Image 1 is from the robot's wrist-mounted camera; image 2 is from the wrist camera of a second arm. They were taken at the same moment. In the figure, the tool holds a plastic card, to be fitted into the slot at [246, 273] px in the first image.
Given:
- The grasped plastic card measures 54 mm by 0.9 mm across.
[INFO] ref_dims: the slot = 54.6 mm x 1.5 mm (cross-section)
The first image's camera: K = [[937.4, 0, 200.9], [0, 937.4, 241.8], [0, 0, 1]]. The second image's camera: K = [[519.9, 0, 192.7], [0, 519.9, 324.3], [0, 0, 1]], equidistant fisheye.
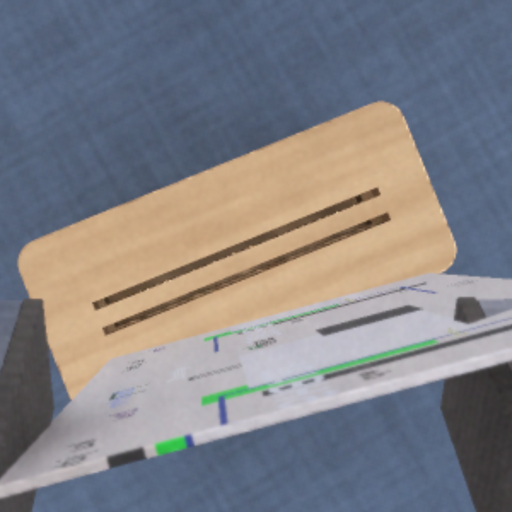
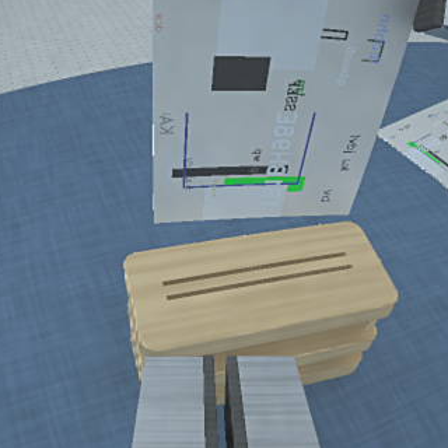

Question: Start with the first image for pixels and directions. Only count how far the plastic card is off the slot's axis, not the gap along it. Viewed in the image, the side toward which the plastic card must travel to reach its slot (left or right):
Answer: Left

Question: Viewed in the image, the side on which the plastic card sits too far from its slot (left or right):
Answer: Right

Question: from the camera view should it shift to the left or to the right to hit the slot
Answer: to the left

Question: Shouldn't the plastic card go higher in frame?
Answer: Yes

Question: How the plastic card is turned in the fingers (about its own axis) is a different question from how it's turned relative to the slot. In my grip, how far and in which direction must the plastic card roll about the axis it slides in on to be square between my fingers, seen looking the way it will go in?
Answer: 14.9° clockwise

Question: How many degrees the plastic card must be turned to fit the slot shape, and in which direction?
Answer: 6.9° counterclockwise

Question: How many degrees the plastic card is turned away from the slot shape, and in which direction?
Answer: 6.9° clockwise

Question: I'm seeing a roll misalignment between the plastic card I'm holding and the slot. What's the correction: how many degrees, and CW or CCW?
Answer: 6.9° CCW
